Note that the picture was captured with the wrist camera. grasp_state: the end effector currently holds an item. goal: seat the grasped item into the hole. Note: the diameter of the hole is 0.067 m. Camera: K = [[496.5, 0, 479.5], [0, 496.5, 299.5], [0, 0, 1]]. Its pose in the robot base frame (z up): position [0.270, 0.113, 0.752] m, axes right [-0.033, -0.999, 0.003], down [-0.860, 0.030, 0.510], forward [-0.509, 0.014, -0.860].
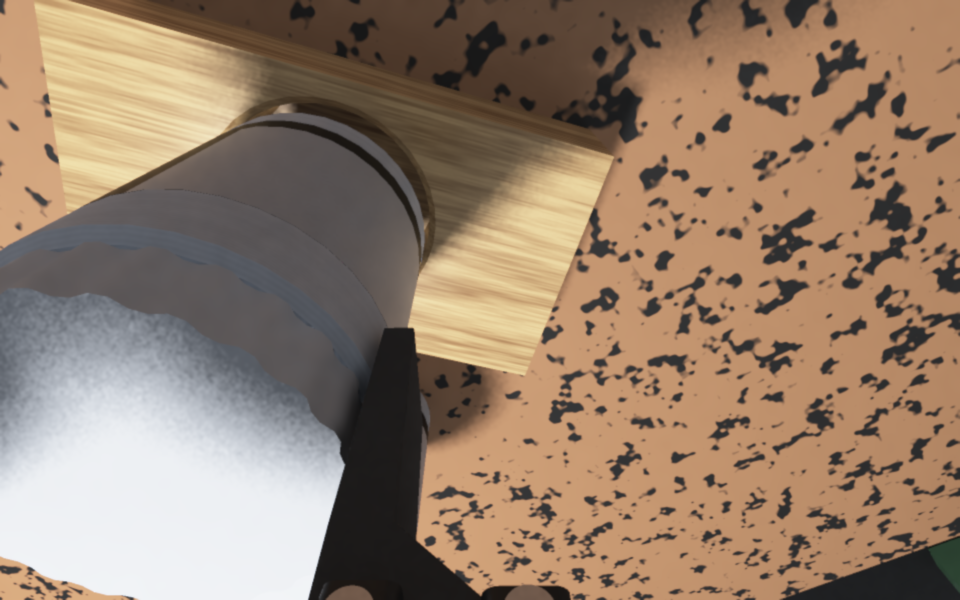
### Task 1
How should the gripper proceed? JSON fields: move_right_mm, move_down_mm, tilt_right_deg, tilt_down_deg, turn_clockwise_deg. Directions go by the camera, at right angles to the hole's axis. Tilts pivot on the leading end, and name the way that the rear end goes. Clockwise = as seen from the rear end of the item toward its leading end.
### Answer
{"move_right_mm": 0.0, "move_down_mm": 0.0, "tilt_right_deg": 0, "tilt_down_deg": 0, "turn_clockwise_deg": 0}

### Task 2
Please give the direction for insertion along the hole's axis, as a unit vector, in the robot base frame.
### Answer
[0.00, 0.00, -1.00]

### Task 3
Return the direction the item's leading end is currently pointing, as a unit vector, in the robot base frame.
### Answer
[0.01, 0.00, -1.00]

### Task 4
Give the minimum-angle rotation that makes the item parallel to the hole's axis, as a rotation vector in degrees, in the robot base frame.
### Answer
[0, 0, 0]

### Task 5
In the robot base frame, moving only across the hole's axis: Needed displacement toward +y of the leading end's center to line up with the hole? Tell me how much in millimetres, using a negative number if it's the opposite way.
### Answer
0.0

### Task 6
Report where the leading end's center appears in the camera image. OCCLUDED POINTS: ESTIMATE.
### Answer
[314, 227]

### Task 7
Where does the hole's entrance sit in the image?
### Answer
[321, 217]

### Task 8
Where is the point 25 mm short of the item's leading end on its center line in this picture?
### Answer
[286, 266]

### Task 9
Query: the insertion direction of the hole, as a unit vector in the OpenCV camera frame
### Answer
[0.00, -0.51, 0.86]

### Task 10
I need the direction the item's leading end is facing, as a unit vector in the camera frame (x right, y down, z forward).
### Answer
[-0.01, -0.51, 0.86]

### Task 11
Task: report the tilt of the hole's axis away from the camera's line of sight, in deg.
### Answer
27 deg

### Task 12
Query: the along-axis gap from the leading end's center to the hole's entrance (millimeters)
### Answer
8.5 mm

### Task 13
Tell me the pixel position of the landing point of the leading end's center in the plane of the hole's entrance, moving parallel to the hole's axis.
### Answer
[321, 217]
